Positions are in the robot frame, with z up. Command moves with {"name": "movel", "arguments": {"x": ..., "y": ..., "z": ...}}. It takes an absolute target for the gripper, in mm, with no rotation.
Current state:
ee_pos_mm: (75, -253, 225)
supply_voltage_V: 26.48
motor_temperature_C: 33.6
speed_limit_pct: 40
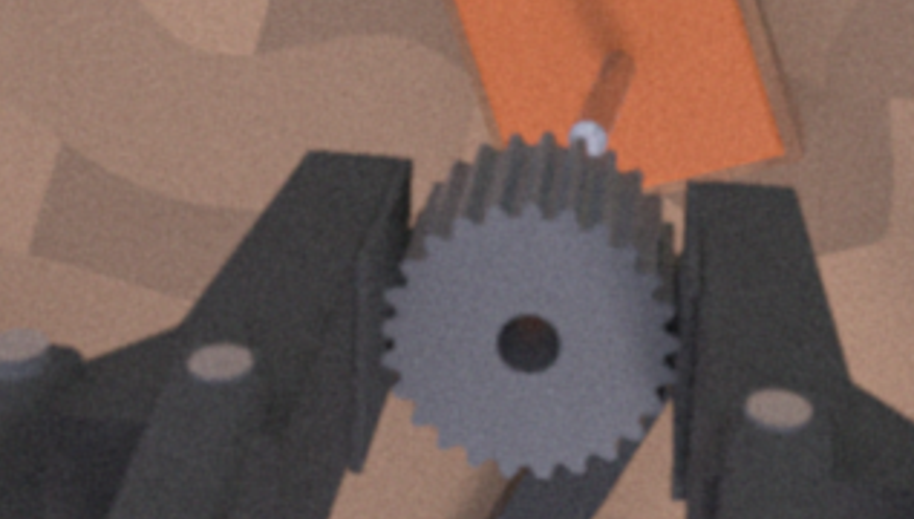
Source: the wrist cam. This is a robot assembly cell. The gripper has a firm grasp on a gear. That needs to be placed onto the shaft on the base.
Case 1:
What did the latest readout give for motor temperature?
33.6 C
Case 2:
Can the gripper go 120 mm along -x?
{"name": "movel", "arguments": {"x": -45, "y": -253, "z": 225}}
